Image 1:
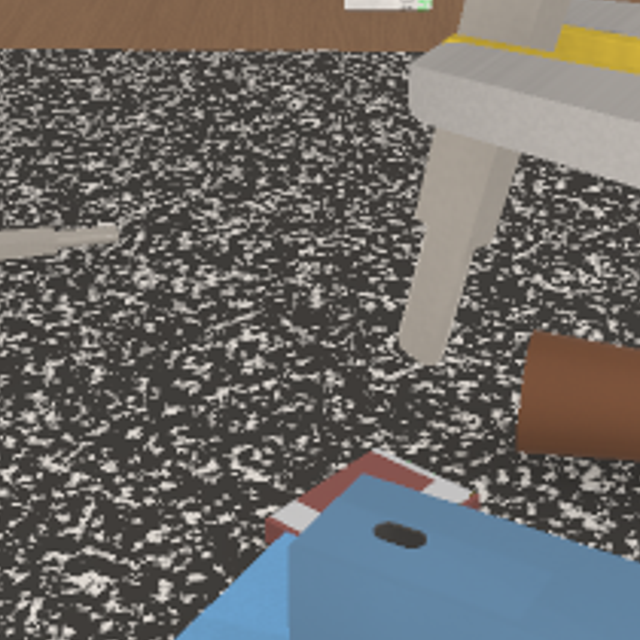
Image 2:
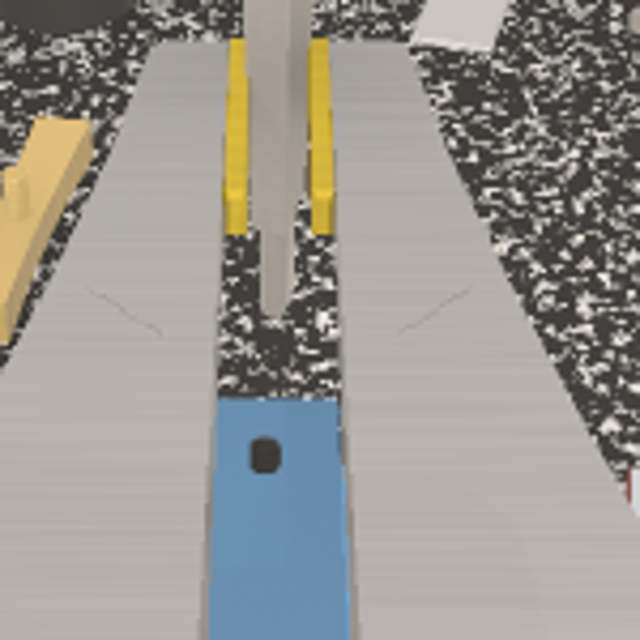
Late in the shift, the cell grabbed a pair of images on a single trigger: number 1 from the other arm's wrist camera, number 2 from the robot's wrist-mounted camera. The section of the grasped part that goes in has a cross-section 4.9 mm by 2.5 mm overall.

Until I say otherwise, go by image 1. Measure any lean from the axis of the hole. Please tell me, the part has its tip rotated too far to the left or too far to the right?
Too far to the left.

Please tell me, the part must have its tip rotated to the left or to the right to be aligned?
To the right.

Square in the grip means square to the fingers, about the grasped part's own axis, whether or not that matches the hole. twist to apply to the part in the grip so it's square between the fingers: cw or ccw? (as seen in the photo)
ccw

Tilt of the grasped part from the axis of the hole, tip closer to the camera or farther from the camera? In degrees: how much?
Farther, 5°

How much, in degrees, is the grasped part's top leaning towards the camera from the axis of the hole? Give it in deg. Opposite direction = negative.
+5

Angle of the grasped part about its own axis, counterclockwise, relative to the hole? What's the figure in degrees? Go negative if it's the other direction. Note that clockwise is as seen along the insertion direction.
-17

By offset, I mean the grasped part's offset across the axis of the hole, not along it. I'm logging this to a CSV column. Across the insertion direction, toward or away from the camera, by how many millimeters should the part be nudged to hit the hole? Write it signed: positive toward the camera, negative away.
0.9

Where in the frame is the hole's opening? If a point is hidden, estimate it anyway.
[399, 535]

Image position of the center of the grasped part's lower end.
[418, 352]

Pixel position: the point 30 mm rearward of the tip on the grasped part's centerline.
[503, 48]

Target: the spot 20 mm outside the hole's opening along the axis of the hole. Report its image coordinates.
[406, 358]

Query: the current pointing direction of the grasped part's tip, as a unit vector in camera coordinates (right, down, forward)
[-0.17, 0.76, 0.63]

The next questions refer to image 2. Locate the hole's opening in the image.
[264, 455]

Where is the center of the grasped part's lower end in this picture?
[277, 301]

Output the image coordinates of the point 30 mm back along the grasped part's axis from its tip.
[279, 70]

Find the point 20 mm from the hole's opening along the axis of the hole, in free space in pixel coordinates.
[263, 299]

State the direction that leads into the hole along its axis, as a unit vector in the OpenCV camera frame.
[0.01, 0.86, 0.51]

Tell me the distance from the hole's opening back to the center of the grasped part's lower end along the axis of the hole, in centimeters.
2.01 cm

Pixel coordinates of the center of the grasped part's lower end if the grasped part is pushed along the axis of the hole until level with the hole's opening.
[277, 458]

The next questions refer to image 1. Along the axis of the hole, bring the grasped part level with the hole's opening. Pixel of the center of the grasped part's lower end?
[411, 530]
